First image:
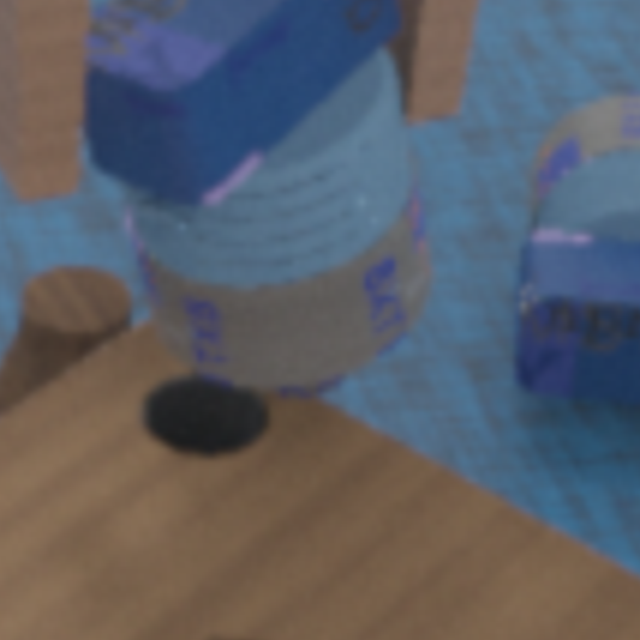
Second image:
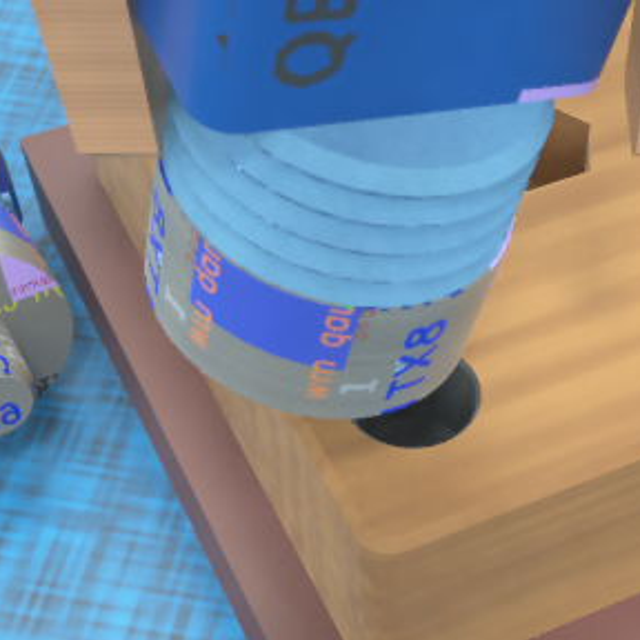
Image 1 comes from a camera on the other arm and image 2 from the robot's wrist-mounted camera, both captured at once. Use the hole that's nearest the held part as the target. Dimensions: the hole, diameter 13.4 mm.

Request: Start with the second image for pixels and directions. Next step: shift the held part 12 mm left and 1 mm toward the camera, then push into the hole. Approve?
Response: Not yet. That move goes the wrong way. Tilt the held part's rear end 14° left, pivoting on its leading end. Shift the held part 12 mm right and 1 mm toward the camera. Then slide it straight in.
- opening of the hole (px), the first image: (204, 414)
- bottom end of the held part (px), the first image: (306, 365)
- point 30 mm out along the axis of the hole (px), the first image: (218, 183)
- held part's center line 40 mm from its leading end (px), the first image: (245, 74)
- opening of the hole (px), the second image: (411, 393)
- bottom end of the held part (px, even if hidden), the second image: (291, 369)
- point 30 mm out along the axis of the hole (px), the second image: (413, 148)
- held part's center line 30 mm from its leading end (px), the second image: (353, 125)
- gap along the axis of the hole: 3 mm
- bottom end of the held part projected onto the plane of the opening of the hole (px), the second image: (293, 392)
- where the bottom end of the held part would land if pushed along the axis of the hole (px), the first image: (304, 389)
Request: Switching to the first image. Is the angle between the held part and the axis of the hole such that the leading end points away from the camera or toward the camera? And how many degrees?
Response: away, 6°
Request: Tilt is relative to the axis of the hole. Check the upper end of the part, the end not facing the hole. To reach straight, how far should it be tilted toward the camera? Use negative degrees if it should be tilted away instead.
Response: -6°
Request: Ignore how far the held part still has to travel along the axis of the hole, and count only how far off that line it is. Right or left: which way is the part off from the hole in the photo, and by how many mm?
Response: Right, 11 mm
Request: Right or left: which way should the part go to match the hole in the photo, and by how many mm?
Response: Left, 11 mm
